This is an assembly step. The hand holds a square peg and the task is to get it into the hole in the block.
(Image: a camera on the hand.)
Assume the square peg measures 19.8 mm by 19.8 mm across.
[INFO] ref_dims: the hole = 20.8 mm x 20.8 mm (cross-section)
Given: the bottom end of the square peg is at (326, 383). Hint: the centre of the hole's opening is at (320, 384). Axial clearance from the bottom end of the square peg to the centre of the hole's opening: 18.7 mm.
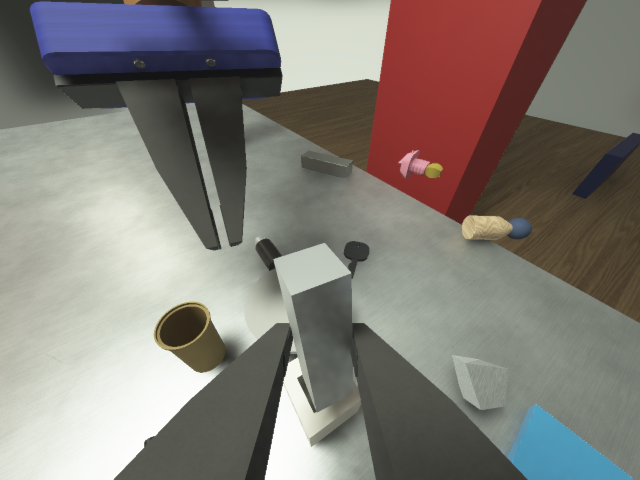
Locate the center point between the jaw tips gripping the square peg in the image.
(320, 330)
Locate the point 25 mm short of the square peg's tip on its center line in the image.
(322, 356)
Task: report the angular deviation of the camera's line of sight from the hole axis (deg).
15.8
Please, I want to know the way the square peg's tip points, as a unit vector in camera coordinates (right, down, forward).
[0.09, 0.82, 0.57]
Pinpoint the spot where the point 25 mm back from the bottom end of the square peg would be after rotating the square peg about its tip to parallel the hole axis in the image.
(327, 366)
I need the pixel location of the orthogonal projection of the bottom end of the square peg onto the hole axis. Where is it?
(320, 373)
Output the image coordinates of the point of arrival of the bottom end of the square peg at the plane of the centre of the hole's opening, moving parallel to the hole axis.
(326, 394)
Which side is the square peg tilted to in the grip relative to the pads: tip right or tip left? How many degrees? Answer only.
4.9° right
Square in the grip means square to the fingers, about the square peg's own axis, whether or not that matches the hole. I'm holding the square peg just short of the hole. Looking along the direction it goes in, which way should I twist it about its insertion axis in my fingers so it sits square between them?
Clockwise
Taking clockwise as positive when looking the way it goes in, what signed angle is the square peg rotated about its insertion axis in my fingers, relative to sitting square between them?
-24.1°
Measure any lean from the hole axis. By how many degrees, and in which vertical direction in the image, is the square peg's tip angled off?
9.6° down
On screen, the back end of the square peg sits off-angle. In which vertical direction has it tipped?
Up
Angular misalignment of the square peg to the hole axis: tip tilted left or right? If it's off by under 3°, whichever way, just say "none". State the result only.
right
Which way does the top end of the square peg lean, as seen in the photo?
Left
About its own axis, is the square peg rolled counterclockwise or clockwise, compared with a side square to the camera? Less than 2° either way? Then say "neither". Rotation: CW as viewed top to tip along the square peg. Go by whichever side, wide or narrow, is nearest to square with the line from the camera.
counterclockwise
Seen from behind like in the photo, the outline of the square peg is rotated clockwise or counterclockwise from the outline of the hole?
clockwise
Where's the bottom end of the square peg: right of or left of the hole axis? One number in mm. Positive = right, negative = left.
3
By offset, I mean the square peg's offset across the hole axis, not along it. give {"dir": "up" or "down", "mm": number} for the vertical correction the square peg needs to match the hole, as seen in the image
{"dir": "up", "mm": 5}
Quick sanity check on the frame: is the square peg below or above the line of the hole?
Below
